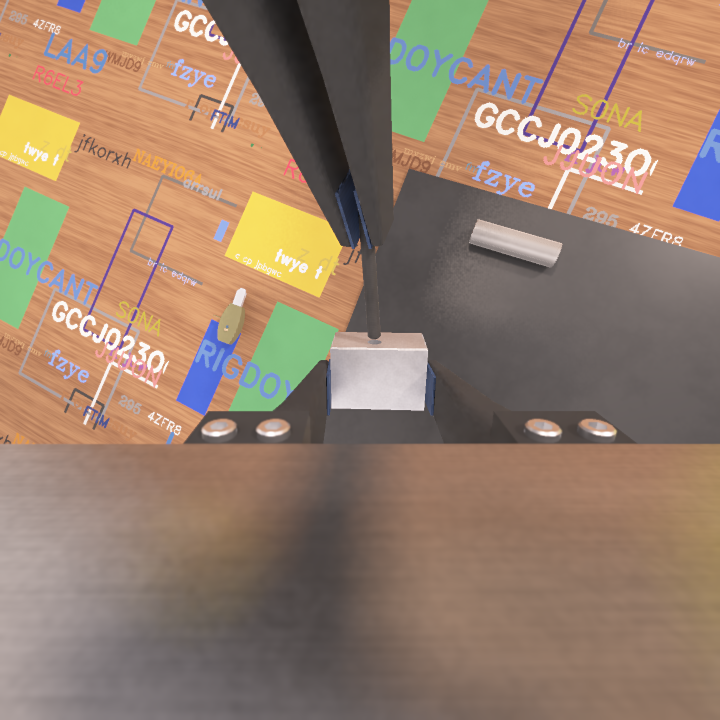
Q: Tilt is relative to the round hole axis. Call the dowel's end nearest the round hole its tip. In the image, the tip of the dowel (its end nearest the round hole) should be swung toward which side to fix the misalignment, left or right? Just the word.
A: left

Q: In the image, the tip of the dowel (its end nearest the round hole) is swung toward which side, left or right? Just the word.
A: right

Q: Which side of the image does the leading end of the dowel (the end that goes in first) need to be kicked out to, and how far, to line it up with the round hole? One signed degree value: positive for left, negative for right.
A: 5°

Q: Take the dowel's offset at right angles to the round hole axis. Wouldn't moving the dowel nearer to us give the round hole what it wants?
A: No

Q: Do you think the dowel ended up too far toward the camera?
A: Yes

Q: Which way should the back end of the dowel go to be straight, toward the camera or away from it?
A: Away from the camera, by 4°.

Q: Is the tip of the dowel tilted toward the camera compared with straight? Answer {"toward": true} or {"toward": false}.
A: {"toward": false}

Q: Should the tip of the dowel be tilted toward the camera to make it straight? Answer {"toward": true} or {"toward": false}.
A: {"toward": true}
